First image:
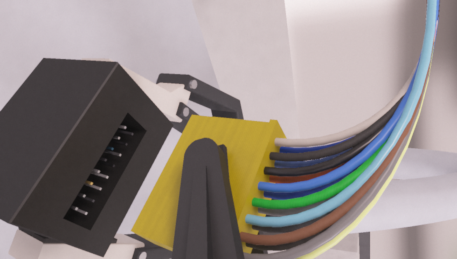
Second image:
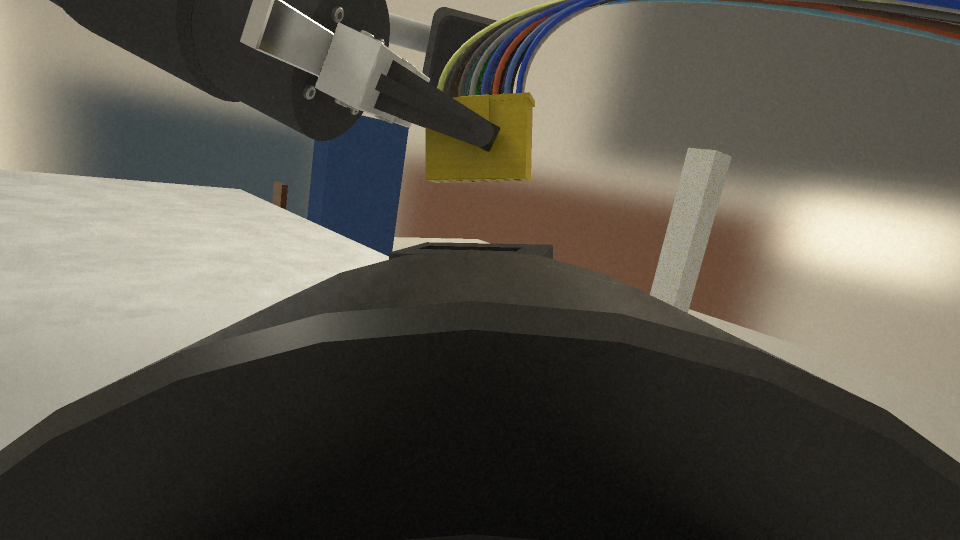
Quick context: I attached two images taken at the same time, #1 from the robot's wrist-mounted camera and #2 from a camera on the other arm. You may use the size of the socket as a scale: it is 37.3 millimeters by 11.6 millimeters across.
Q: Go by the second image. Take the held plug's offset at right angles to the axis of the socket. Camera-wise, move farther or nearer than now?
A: Farther

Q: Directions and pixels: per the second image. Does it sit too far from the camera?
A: No.

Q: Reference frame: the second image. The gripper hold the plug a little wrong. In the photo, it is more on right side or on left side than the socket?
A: Right side

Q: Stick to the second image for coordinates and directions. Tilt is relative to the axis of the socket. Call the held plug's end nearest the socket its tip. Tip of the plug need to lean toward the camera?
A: No
